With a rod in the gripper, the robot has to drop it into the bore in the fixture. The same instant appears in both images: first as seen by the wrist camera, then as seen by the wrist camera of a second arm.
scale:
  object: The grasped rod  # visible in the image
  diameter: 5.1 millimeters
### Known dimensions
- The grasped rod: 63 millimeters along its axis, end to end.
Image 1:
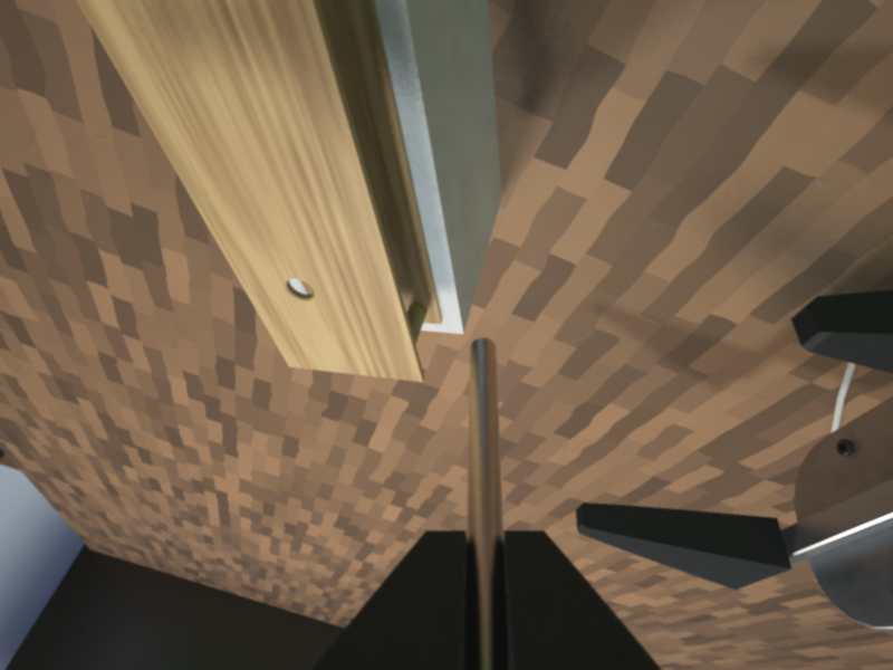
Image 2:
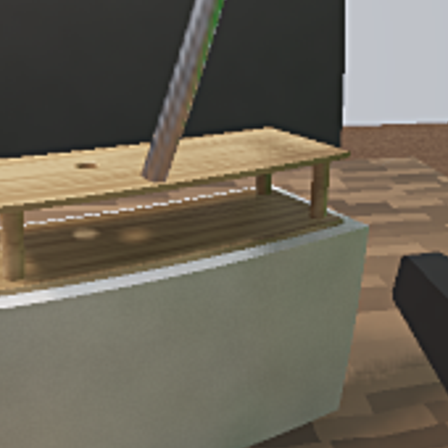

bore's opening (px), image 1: (299, 289)
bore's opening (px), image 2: (86, 165)
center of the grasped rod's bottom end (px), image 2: (153, 177)
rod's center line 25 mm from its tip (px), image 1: (484, 444)
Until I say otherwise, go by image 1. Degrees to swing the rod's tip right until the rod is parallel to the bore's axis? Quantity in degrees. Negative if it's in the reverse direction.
5
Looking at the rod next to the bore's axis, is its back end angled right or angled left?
right
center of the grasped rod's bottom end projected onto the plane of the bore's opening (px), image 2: (152, 219)
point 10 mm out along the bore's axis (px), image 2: (86, 126)
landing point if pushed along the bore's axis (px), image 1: (490, 316)
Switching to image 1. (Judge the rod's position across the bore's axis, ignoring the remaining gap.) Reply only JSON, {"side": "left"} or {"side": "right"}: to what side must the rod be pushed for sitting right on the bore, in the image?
{"side": "left"}
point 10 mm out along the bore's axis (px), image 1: (280, 324)
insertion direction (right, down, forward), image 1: [0.22, -0.76, 0.61]
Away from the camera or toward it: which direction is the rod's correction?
Away from the camera.
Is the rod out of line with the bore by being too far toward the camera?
Yes
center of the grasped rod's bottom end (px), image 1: (483, 348)
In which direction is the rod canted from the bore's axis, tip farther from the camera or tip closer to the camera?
farther
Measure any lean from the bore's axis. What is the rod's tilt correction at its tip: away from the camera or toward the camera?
The tip needs 17° toward the camera.
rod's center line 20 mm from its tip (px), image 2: (185, 79)
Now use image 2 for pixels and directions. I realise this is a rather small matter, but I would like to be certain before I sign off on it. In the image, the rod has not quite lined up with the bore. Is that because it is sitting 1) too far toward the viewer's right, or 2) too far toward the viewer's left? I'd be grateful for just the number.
1
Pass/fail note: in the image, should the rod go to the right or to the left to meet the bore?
To the left
